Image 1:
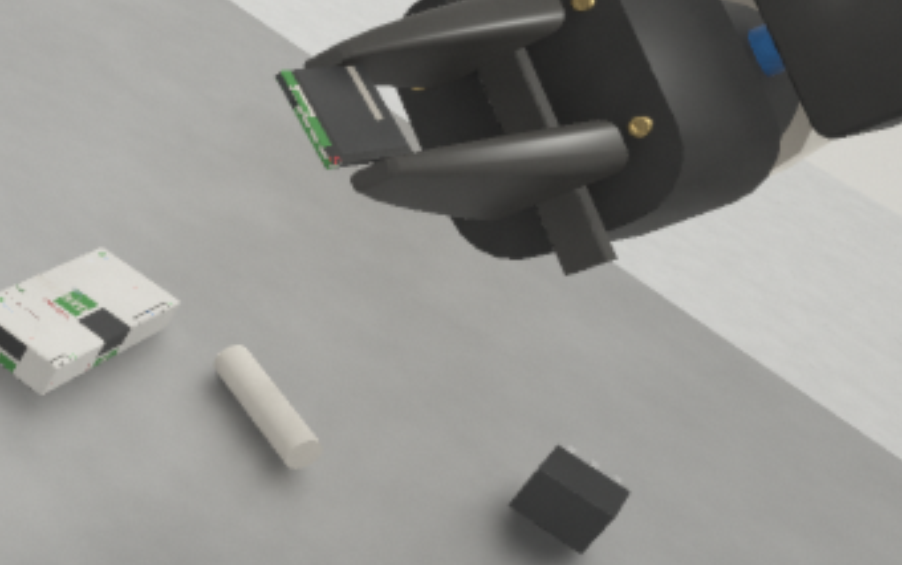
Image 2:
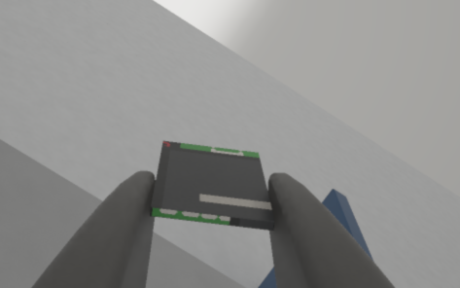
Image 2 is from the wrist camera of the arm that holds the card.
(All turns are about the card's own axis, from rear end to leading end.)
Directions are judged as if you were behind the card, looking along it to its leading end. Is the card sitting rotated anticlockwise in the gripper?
No
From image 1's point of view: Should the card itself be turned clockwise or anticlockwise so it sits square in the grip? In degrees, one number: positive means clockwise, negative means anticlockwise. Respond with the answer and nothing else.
7
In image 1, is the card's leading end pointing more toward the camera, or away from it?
Toward
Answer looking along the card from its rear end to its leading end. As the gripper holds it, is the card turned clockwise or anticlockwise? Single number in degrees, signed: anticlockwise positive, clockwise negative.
-7
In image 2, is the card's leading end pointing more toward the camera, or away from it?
Away
